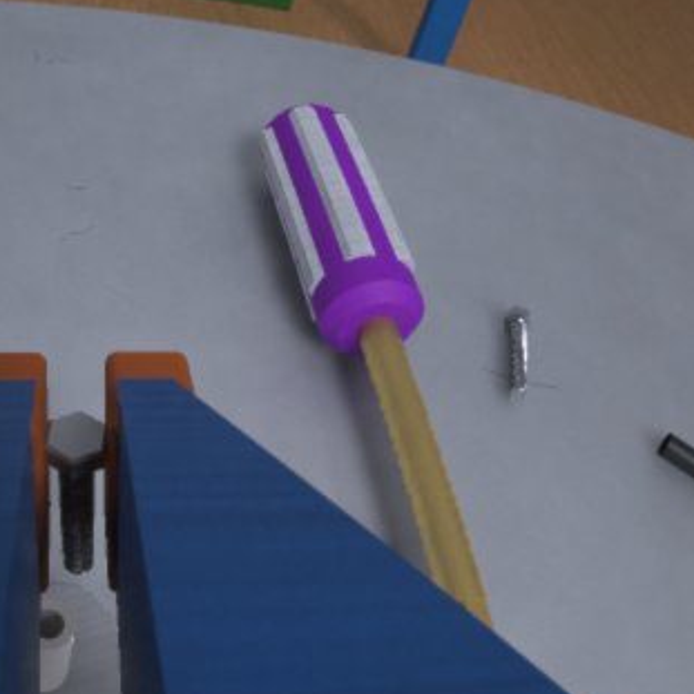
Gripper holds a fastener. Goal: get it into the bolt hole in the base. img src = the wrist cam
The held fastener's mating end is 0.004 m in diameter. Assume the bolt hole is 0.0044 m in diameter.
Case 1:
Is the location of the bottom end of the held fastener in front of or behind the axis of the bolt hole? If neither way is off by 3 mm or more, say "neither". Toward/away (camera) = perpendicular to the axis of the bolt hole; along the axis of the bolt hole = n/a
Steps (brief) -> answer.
Leading end at [77, 562], bolt hole at [48, 623]
Gap along the axis ≈ 11.7 mm
Pushed straight in, it lands at [71, 602]
Its miss has a component of 24.7 px away from the viewer
Scale that way ≈ 6.75 px/mm
Offset = 24.7 / 6.75 = 3.7 mm
Answer: behind
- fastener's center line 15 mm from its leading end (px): [76, 492]
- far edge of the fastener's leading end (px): [79, 548]
